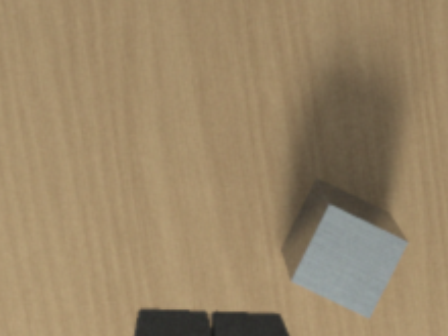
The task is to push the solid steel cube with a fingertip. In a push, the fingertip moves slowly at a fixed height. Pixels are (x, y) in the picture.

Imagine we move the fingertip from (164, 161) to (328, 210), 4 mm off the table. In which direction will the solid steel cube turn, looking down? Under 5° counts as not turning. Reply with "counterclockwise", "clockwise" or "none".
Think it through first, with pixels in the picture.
In the picture, it goes mostly right.
The center of mass is at (342, 245). Projected to the push's height, it's at (337, 235).
The push's line passes above the center of mass.
Pushing right, above the center of mass, turns it clockwise.
Answer: clockwise
